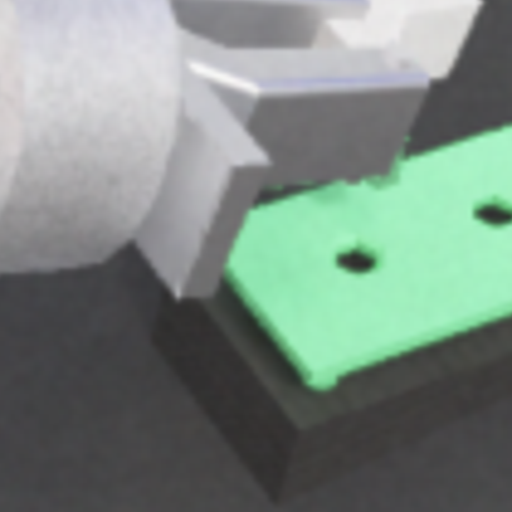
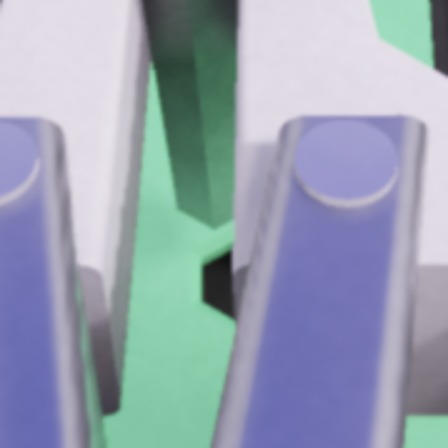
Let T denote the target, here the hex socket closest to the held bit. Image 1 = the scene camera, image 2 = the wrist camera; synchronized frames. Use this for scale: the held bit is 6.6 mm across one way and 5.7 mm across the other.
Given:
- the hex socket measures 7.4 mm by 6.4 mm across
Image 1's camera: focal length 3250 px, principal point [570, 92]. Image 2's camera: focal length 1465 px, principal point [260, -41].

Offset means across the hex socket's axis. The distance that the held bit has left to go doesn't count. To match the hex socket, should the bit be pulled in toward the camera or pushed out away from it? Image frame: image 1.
Pulled in
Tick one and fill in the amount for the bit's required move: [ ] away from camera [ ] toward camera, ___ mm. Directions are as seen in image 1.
Toward camera, 2.6 mm
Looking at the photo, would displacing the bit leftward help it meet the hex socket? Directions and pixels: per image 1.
Yes
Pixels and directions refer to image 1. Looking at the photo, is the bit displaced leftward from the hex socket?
No
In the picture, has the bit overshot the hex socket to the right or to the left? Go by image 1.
It has overshot to the right.
